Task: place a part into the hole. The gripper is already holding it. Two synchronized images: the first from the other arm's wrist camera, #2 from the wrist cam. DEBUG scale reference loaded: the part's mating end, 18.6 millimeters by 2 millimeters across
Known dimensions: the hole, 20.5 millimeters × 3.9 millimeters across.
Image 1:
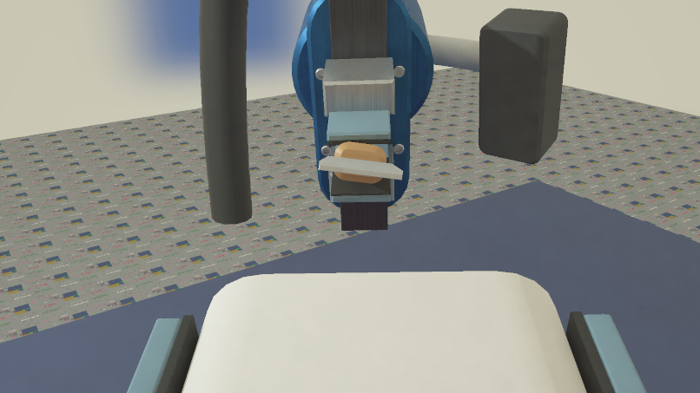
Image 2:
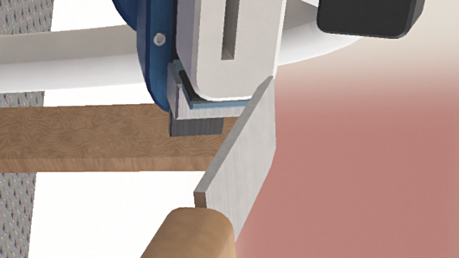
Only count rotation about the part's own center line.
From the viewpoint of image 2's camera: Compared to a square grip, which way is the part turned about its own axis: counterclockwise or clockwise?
counterclockwise

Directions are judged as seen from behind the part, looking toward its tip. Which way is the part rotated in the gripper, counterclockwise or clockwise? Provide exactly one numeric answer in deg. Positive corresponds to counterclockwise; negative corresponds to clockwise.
9

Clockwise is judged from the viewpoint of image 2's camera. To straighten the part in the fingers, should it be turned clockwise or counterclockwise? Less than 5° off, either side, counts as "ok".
clockwise

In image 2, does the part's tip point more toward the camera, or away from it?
away
